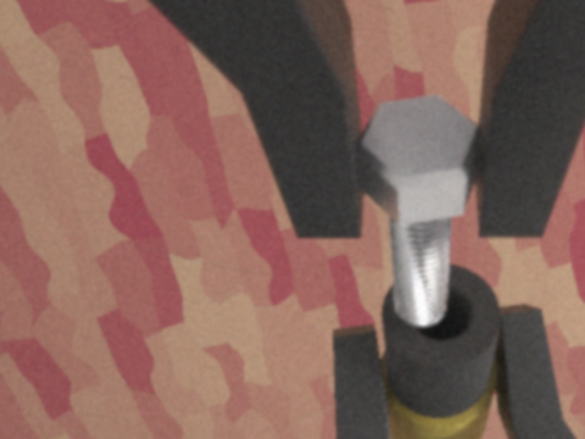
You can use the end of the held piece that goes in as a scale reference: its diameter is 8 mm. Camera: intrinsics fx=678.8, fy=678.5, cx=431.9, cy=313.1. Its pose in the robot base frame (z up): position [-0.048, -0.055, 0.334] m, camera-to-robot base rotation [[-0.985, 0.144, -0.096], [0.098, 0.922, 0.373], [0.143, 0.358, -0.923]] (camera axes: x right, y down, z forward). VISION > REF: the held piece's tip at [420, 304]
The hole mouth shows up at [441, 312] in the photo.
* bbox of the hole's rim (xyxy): [411, 287, 470, 339]
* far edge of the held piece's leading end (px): [421, 283]
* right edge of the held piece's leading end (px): [445, 305]
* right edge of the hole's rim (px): [470, 313]
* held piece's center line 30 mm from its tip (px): [419, 172]
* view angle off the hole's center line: 30 deg
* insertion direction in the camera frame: [-0.01, 0.49, 0.87]
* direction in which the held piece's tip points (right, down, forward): [-0.01, 0.49, 0.87]
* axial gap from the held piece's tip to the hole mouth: 2.4 mm
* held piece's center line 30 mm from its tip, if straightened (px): [419, 172]
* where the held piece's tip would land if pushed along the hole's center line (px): [420, 312]

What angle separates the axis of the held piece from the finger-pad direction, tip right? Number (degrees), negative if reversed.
0

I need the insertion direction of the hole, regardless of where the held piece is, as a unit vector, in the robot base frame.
[0.00, 0.78, -0.63]

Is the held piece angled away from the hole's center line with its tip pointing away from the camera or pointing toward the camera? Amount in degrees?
0 deg

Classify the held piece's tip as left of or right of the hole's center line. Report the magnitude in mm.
left, 3.2 mm

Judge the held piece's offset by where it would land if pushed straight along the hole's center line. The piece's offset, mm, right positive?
-3.2 mm

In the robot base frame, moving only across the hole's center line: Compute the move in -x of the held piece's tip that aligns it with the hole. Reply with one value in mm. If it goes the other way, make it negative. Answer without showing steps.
3.2

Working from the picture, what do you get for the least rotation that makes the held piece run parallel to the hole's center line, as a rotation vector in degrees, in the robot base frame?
[0, 0, 0]

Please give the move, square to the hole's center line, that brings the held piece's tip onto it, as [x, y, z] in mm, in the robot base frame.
[-3.2, 0.3, 0.4]
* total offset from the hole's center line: 3.2 mm
